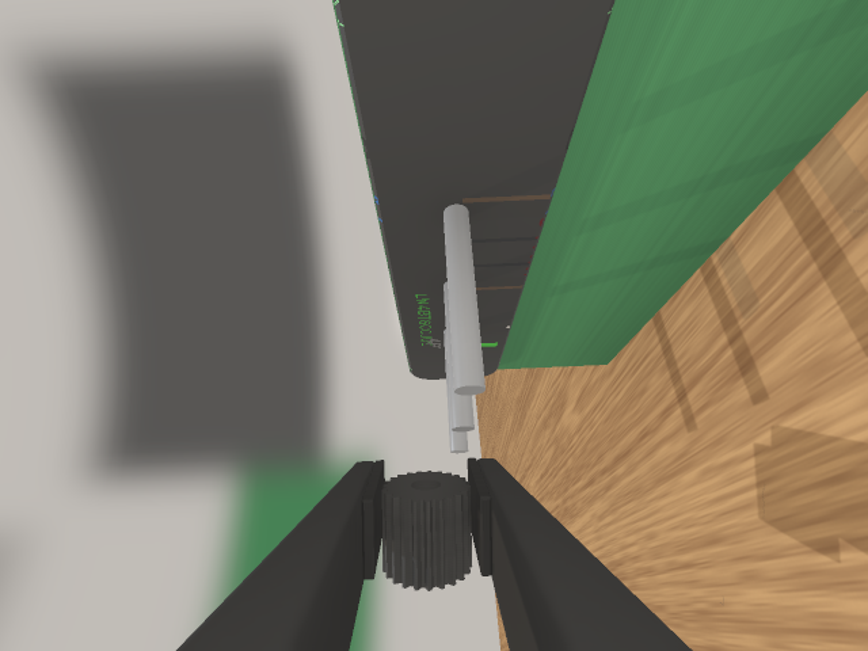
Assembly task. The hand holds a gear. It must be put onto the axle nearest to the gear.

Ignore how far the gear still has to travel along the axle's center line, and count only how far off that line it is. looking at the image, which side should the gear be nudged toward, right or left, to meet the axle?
right
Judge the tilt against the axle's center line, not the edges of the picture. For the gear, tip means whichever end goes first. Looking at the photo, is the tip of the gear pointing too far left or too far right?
It's pointing too far right.
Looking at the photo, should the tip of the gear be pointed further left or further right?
It should be pointed further left.
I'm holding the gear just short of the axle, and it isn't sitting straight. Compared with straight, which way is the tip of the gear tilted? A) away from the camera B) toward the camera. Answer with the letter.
B
